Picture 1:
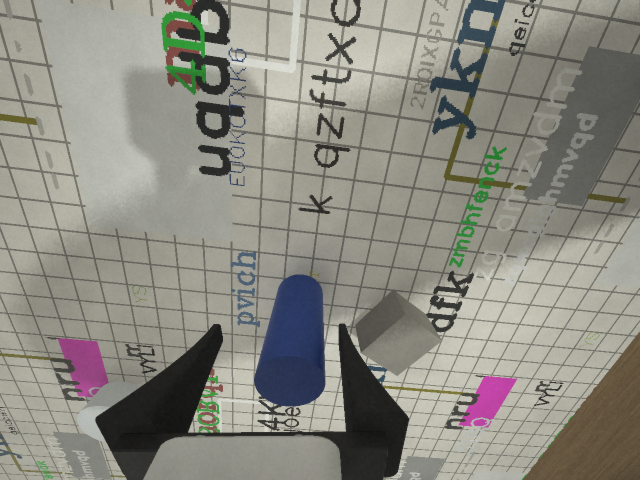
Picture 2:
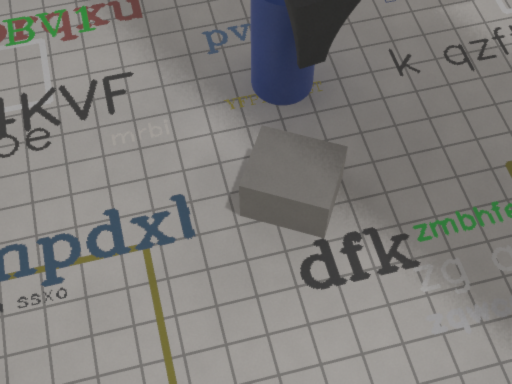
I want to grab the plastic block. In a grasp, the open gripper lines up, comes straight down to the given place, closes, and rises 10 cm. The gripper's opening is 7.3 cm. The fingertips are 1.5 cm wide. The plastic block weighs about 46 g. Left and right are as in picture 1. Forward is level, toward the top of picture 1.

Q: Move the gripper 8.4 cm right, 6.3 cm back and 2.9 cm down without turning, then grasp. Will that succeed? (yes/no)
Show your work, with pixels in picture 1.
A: Open fingertips: (346, 365) and (434, 365)
Their height above the table: 1.6 cm
Way in: clear.
The fingers overlap it by 1.3 cm from their tips.
They only catch its edge, so the first finger pushes it aside.
Answer: no

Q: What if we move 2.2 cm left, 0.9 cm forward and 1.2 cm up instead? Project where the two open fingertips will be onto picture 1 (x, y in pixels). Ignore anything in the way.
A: (173, 335) and (302, 335)

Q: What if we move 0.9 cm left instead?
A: (207, 332) and (324, 331)

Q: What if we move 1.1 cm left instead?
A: (203, 332) and (320, 331)

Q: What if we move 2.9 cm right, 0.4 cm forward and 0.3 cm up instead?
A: (266, 330) and (386, 330)
